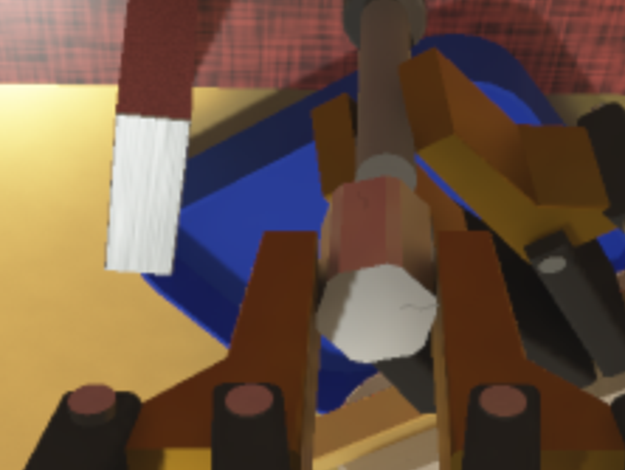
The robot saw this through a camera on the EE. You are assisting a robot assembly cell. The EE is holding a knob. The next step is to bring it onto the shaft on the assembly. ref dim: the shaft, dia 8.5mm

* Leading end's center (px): (376, 221)
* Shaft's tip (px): (386, 180)
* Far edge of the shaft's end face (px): (386, 206)
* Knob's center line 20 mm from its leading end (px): (376, 312)
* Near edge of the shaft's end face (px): (386, 153)
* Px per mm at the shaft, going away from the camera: 6.2
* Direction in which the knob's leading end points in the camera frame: [0.01, -0.51, 0.86]
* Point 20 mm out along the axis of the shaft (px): (386, 261)
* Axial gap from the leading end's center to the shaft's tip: 10.0 mm
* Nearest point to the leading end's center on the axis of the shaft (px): (386, 219)
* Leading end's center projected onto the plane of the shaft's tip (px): (376, 182)
